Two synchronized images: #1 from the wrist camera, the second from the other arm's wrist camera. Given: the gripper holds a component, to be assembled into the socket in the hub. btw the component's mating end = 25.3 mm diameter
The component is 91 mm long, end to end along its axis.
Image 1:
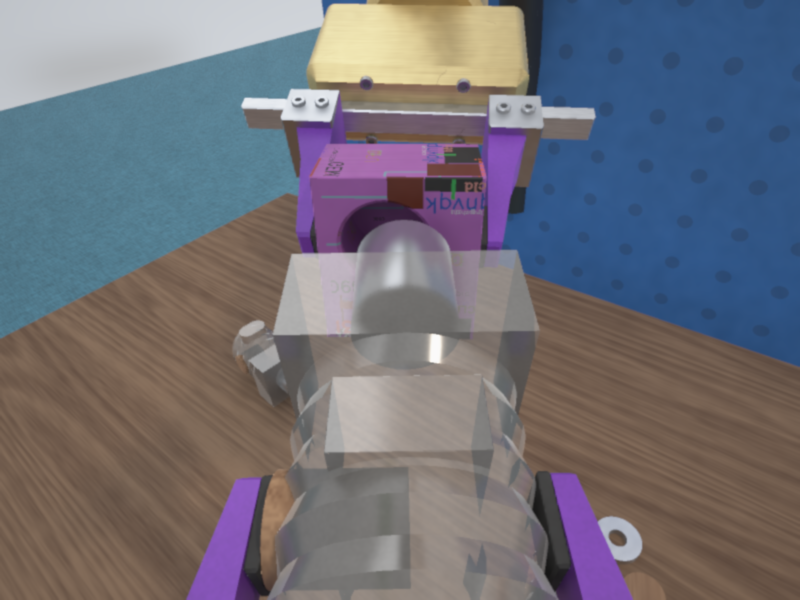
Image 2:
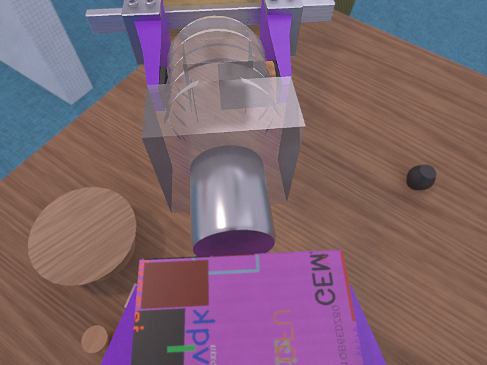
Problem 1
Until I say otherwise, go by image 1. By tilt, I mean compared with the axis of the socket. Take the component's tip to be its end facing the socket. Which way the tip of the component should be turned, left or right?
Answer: It should be turned to the right.
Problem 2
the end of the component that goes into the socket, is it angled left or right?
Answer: left
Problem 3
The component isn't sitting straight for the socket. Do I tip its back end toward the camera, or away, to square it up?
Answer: Toward
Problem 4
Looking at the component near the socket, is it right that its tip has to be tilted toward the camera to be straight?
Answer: No
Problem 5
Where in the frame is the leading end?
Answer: [403, 256]
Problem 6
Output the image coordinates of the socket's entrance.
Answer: [385, 246]
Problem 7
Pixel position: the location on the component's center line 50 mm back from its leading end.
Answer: [407, 414]
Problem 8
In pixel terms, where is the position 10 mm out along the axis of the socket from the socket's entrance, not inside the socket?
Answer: [382, 264]
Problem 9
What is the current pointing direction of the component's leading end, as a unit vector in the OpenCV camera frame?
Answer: [-0.01, -0.69, 0.72]
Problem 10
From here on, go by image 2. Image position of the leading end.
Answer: [234, 247]
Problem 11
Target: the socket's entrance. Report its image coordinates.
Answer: [253, 267]
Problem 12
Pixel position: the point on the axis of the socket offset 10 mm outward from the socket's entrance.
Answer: [251, 233]
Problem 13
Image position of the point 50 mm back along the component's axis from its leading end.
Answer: [222, 124]
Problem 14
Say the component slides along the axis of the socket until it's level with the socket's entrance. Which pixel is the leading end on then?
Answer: [235, 268]
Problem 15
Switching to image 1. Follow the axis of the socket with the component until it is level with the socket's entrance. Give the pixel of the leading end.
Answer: [404, 246]
